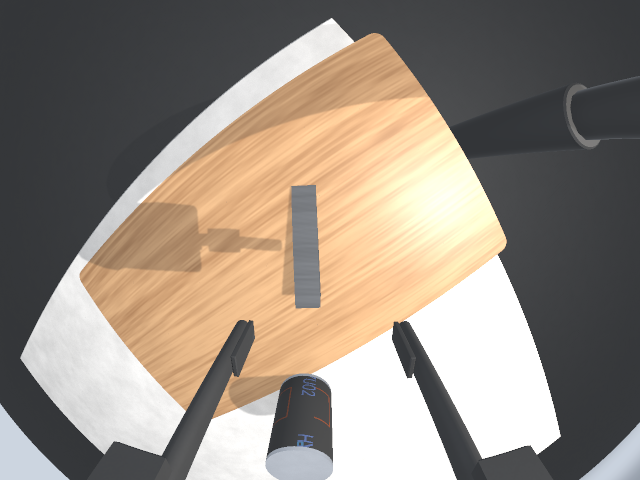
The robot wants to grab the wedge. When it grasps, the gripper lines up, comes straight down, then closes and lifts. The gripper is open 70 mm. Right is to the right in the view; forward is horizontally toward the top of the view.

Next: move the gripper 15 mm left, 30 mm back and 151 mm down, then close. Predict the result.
It's held firmly, and lifts cleanly.
